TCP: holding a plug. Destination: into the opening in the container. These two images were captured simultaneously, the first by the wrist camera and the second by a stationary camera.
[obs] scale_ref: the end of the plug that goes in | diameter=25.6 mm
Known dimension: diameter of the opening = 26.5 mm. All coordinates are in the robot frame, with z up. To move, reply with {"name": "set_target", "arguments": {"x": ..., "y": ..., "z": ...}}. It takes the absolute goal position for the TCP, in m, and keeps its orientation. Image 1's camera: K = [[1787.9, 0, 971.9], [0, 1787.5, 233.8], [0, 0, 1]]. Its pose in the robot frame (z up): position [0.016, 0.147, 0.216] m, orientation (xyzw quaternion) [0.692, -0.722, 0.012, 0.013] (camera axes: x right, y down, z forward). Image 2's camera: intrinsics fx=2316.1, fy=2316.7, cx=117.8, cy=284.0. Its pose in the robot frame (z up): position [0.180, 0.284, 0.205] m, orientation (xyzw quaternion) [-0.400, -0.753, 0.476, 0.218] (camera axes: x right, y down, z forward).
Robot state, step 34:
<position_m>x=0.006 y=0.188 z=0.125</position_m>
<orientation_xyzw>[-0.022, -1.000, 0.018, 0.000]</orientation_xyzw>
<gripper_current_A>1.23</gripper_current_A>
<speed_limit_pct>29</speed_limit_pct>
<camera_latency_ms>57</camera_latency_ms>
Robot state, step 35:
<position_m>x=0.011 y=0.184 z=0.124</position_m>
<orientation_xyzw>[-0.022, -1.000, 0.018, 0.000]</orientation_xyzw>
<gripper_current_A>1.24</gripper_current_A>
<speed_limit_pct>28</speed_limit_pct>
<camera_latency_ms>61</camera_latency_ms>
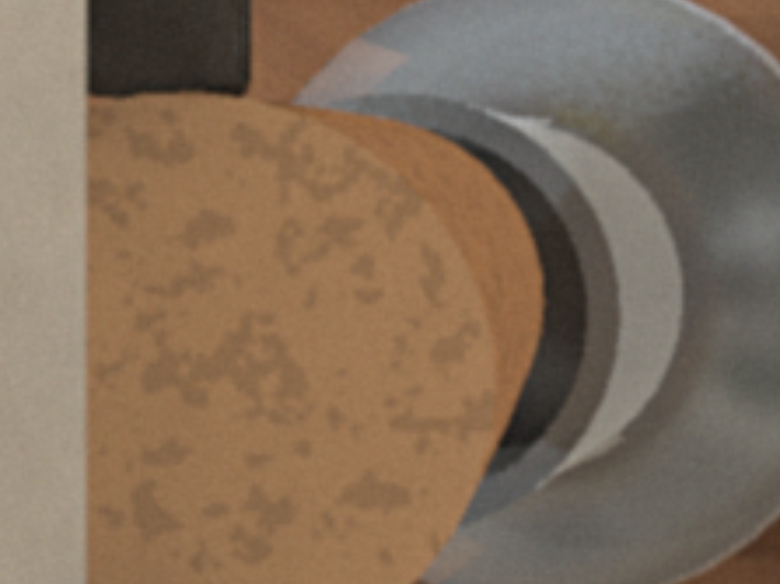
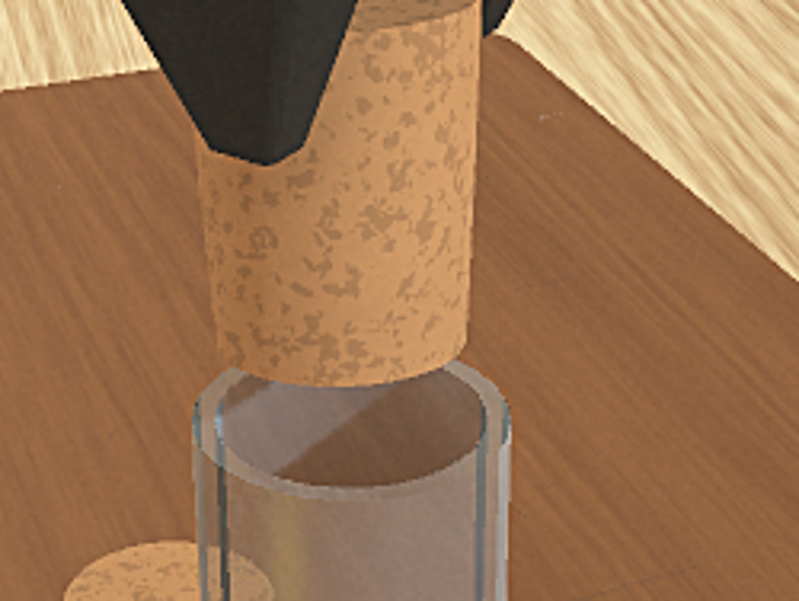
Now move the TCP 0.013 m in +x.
{"name": "set_target", "arguments": {"x": 0.024, "y": 0.184, "z": 0.124}}

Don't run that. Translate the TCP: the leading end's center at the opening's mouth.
{"name": "set_target", "arguments": {"x": 0.010, "y": 0.184, "z": 0.115}}
